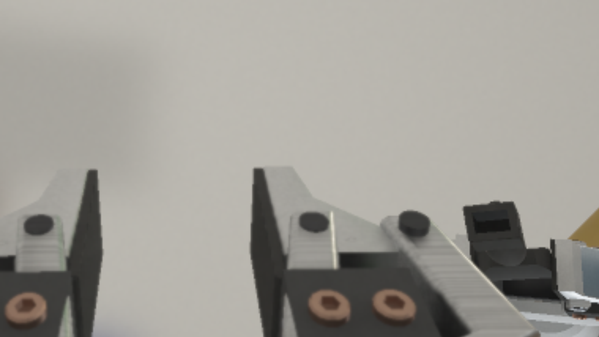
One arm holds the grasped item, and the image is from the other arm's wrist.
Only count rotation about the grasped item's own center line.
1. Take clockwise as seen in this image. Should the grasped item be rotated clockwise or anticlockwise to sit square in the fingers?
clockwise
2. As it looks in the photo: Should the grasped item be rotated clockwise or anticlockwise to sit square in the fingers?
clockwise
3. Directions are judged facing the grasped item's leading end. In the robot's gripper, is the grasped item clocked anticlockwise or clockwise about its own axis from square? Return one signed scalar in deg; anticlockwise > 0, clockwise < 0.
9
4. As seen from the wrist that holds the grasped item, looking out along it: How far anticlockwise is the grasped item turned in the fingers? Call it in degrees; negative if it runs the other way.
-9
